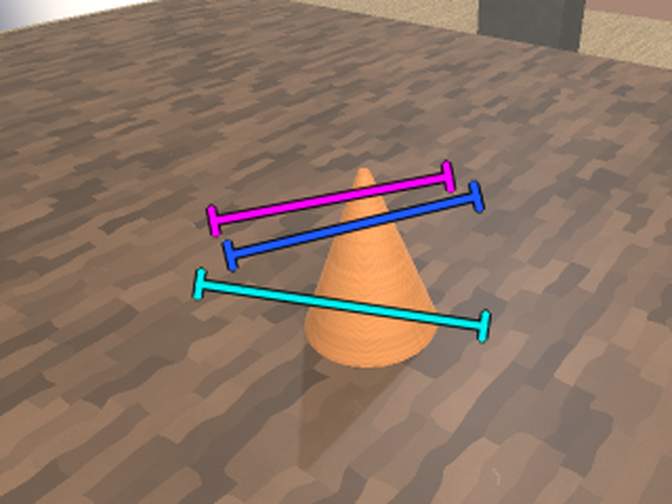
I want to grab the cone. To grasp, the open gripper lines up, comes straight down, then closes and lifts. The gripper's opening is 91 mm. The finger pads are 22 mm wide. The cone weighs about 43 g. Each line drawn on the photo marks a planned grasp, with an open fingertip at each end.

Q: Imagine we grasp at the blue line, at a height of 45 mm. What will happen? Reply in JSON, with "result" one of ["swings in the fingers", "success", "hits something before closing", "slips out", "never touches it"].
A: {"result": "success"}
